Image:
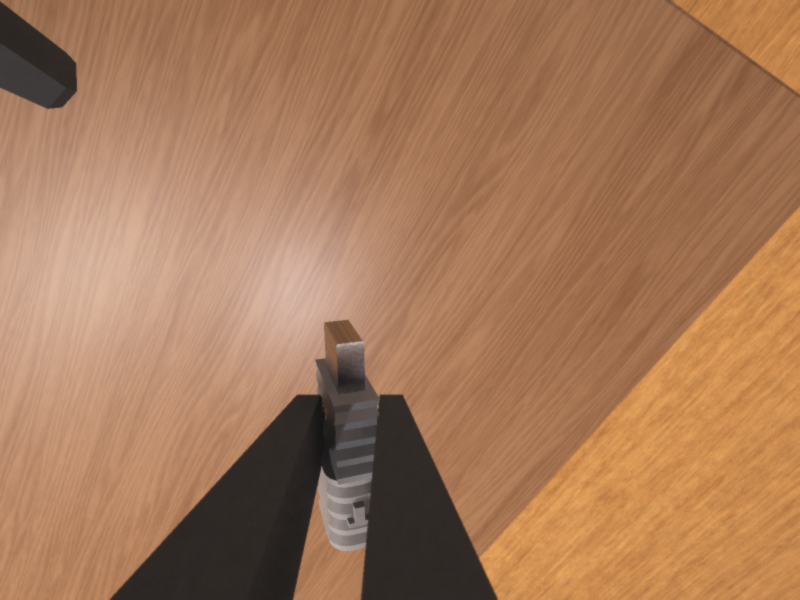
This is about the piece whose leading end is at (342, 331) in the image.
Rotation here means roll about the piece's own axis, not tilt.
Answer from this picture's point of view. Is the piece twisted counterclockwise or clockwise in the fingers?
Counterclockwise
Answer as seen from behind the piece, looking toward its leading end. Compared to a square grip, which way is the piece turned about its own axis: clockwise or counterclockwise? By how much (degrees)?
Clockwise, 18 degrees
